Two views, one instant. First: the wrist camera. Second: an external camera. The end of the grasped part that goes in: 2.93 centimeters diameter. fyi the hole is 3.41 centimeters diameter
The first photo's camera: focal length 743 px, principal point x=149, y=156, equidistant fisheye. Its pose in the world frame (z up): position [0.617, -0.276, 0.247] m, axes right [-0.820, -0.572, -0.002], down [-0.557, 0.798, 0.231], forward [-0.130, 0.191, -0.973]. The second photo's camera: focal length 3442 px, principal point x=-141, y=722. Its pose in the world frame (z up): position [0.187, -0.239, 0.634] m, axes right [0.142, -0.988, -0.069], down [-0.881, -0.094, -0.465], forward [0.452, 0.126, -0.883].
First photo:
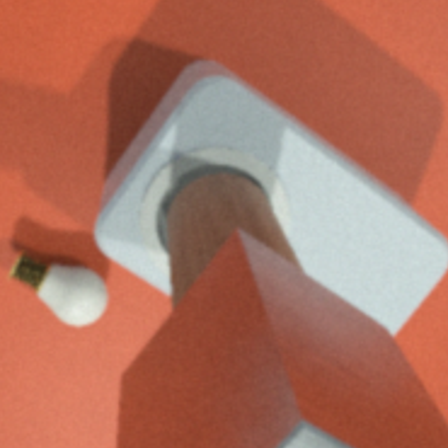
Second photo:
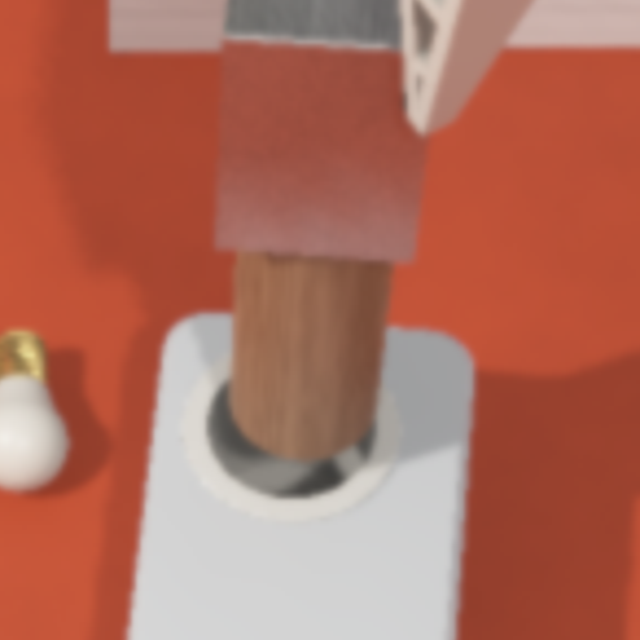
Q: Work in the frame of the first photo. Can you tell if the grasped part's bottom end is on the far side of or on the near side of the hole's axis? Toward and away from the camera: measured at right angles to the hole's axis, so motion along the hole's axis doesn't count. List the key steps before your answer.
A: The first photo: leading end at x=220, y=225, hole at x=215, y=221
The second photo: leading end at x=303, y=397, hole at x=291, y=426
Let g be the gap along the axis, d the offset away from the first photo's camera, and s the offset to the right in the first photo
s ≈ 1.0 mm
In the first photo it looks 1.3 mm out along the axis: 0.33 g + 0.95 d - 0.01 s = 1.3
In the second photo it looks 5.9 mm out along the axis: 0.54 g - 0.64 d - 0.55 s = 5.9
Solving: g = 9.6 mm, d = -2.0 mm
Answer: Near side
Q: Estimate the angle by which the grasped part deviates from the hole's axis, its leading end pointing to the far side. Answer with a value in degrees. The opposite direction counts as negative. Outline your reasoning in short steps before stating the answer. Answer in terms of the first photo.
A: Leading end at x=220, y=225
50 mm back along its center line: x=241, y=302
If it were straight, that would be at x=241, y=301
The difference has a component of 0.6 px to the far side
At about 4.29 px/mm, that's 0.6 / 4.29 = 0.1 mm
Its rear end leans asin(0.1 / 50) = 0° that way
Answer: 0
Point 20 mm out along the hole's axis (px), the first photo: x=221, y=246
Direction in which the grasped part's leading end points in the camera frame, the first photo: [0.00, -0.23, 0.97]
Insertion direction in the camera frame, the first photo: [0.00, -0.23, 0.97]
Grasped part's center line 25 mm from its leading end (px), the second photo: x=309, y=325
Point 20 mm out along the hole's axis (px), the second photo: x=295, y=370
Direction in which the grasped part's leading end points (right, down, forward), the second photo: [0.07, 0.46, 0.88]
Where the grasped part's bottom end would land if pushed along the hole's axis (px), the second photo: x=301, y=423
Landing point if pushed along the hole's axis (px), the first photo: x=217, y=214
